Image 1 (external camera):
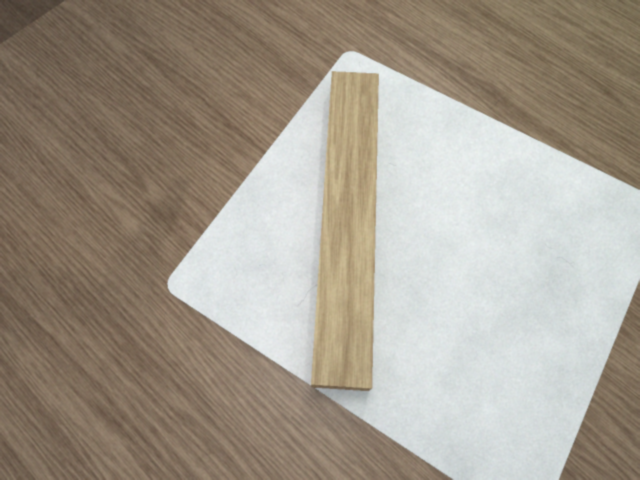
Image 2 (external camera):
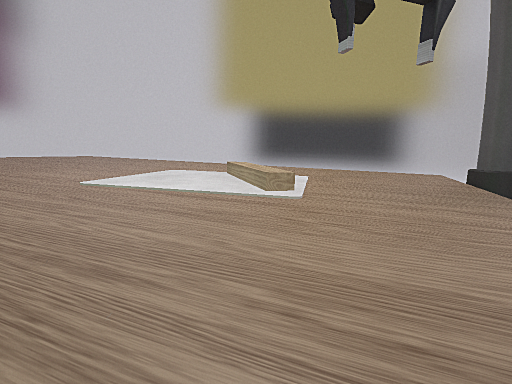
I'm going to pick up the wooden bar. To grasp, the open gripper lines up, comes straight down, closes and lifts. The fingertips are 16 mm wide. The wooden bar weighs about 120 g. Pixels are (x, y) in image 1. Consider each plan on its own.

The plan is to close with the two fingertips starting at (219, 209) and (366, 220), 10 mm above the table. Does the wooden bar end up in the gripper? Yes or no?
No

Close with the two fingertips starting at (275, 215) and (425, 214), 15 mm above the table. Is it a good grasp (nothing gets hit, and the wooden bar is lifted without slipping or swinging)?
Yes.

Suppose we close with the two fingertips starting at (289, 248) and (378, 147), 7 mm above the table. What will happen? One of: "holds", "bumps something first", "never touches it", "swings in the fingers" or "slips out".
bumps something first

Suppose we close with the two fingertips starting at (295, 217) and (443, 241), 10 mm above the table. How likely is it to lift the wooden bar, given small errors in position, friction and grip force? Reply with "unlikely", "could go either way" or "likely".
likely

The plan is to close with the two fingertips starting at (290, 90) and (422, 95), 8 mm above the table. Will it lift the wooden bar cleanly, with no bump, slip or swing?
Yes.

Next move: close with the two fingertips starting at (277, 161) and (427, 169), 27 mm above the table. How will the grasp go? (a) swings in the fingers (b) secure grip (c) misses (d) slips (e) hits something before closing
c

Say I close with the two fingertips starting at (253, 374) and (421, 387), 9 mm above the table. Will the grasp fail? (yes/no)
no

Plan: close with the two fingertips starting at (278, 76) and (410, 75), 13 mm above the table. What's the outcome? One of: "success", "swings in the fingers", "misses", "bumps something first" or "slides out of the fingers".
success

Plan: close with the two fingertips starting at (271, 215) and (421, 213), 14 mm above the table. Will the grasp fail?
No
